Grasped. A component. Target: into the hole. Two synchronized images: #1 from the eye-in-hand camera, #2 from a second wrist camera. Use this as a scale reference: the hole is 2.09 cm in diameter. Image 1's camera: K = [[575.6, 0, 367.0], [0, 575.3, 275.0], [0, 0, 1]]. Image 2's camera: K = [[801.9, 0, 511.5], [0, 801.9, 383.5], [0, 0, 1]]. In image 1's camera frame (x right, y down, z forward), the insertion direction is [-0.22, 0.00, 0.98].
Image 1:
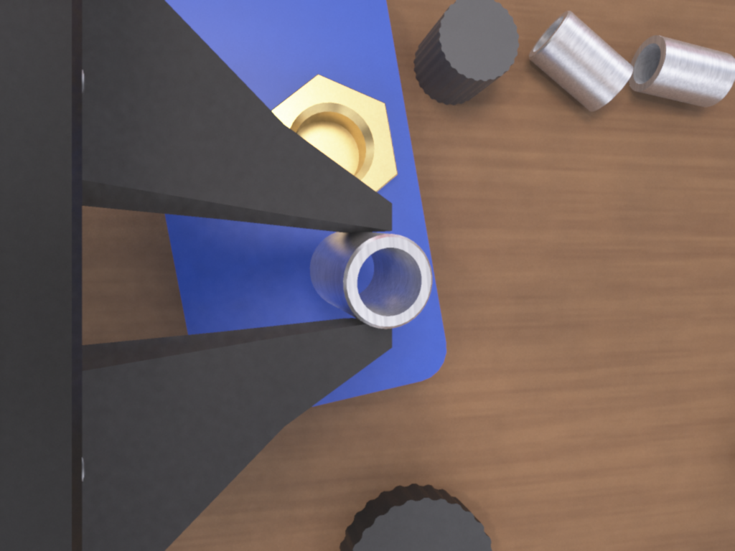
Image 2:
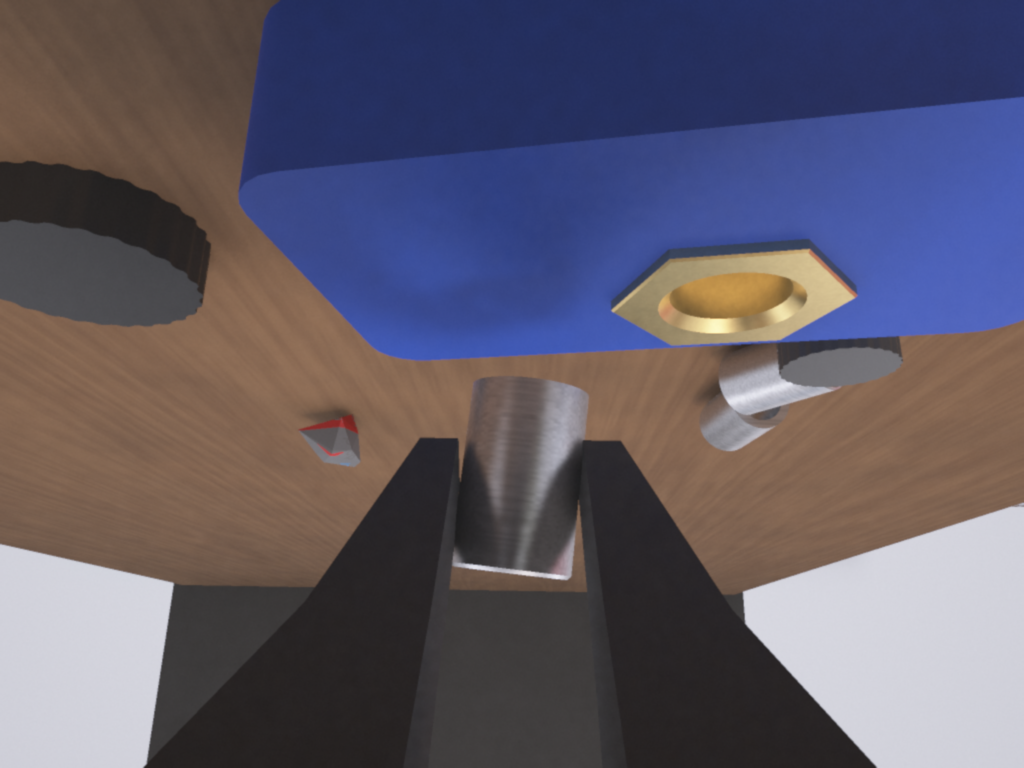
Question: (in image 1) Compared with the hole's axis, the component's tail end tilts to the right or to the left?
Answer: right

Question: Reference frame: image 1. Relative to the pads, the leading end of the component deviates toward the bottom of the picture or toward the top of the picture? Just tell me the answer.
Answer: up

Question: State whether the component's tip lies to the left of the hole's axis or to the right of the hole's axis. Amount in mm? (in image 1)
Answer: 2 mm right

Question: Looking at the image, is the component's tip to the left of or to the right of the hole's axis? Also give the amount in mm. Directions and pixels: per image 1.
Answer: 2 mm right

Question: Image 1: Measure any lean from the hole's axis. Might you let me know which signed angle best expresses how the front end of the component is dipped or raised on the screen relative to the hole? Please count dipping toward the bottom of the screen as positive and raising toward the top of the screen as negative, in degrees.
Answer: -6°

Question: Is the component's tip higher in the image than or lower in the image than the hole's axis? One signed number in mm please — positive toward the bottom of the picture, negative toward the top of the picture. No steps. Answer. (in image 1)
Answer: 34

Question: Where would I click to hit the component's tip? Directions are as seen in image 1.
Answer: [347, 268]

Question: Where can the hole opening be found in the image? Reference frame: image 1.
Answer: [331, 146]

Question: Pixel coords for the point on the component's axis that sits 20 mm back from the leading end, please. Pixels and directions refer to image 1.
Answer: [373, 277]

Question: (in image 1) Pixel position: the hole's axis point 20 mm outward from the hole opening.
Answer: [344, 129]

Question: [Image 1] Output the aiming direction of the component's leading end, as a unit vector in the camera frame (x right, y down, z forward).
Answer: [-0.32, -0.10, 0.94]

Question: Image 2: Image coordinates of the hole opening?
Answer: [731, 305]

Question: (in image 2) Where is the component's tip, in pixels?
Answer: [530, 391]

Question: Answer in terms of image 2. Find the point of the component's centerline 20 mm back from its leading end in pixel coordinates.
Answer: [517, 509]

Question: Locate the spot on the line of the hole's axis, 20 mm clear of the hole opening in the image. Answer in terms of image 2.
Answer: [739, 416]

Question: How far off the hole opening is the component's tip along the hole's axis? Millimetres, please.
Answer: 16 mm

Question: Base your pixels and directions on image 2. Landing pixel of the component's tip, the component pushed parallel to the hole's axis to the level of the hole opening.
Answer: [531, 306]

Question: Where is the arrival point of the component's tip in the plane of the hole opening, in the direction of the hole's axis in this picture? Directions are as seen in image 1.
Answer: [337, 269]

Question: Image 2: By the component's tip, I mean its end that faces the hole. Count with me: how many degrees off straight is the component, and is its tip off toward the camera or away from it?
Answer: 5 degrees, toward the camera.

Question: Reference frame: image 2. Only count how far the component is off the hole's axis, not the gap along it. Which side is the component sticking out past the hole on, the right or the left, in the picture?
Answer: left

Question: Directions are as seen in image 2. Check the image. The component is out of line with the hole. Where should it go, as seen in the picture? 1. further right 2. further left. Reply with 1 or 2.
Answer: 1
